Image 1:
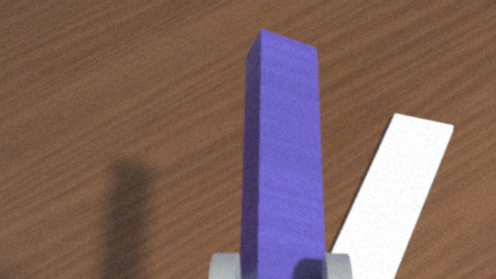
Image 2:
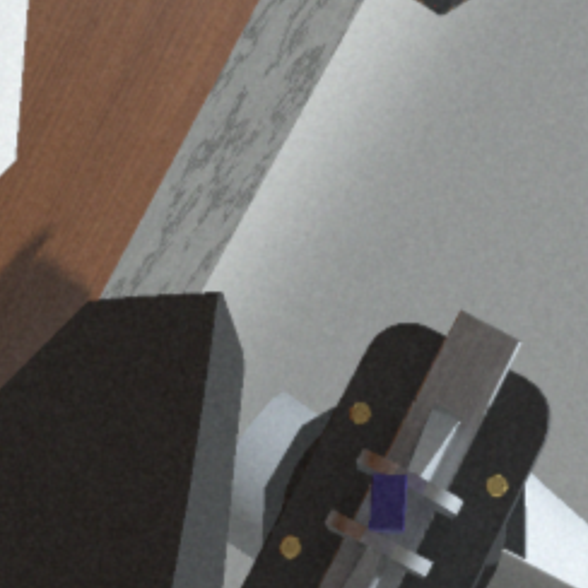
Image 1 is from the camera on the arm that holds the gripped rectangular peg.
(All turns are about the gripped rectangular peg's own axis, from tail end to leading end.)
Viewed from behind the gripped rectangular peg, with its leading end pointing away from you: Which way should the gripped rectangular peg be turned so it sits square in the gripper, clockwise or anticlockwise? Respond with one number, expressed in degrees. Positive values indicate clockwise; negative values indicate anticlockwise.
-25
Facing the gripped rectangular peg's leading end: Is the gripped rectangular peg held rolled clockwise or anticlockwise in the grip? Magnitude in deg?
25 deg anticlockwise
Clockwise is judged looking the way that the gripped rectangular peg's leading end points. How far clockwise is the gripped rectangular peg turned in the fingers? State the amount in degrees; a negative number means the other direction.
25
